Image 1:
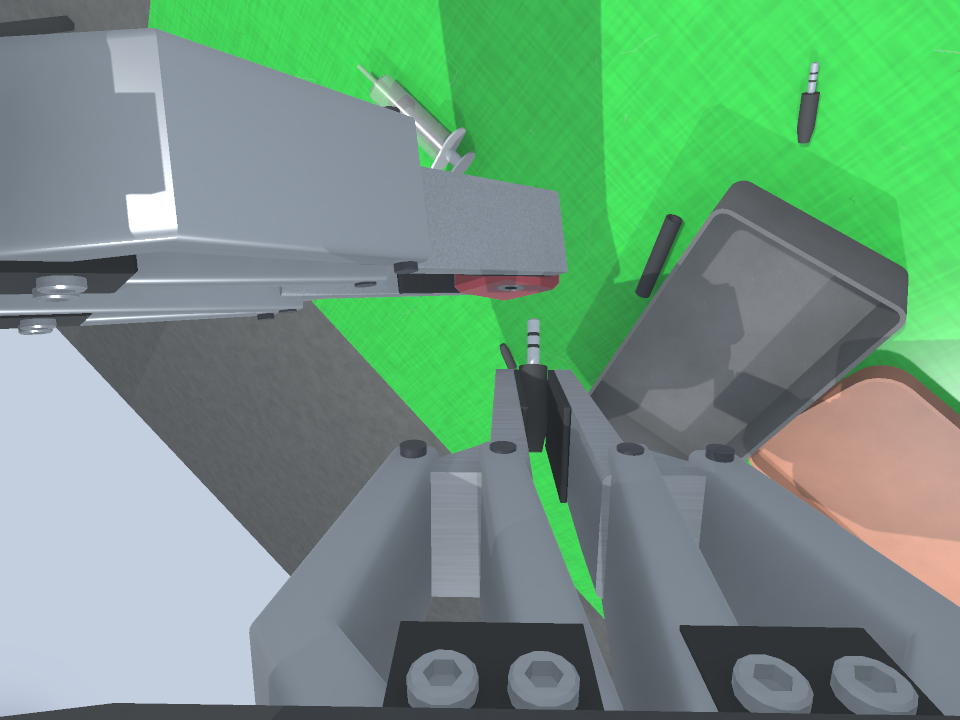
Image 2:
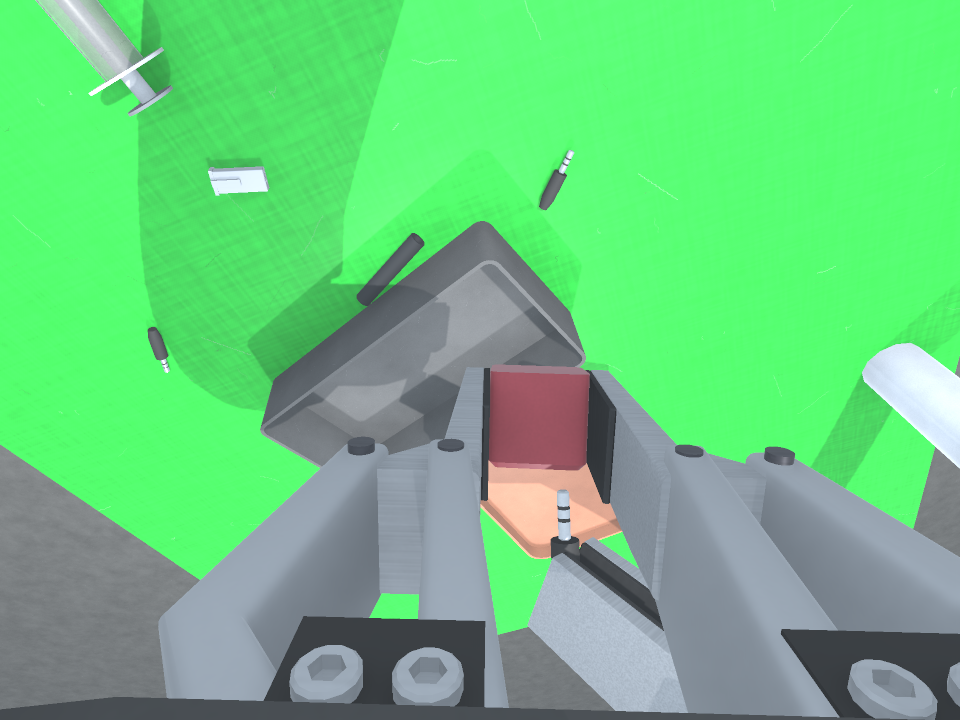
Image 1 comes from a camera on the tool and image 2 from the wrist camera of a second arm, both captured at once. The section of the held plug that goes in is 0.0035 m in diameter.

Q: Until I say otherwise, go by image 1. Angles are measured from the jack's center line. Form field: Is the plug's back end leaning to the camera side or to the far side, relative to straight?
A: The back end leans 6° to the camera side.
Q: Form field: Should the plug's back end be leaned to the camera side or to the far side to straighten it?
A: The back end should be leaned 6° to the far side.
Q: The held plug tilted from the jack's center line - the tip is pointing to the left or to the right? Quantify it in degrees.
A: 1° right
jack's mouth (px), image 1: (510, 287)
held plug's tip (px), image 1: (533, 319)
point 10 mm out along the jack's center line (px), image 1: (510, 321)
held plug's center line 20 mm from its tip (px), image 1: (533, 387)
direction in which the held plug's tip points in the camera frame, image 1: [0.03, -0.98, 0.22]
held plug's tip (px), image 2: (562, 490)
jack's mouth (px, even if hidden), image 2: (549, 462)
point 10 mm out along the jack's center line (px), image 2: (548, 497)
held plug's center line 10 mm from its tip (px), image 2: (564, 525)
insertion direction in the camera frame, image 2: [0.03, -1.00, -0.06]
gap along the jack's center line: 9.3 mm
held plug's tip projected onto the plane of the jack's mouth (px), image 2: (564, 458)
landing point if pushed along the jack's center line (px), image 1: (533, 287)
